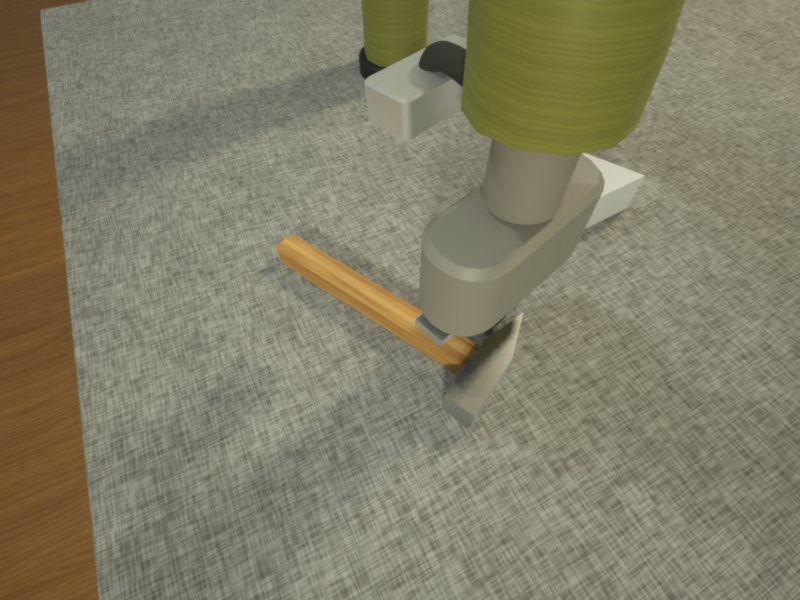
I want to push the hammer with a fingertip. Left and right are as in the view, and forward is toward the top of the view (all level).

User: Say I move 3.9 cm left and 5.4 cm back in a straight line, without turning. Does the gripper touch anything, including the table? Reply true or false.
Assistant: true
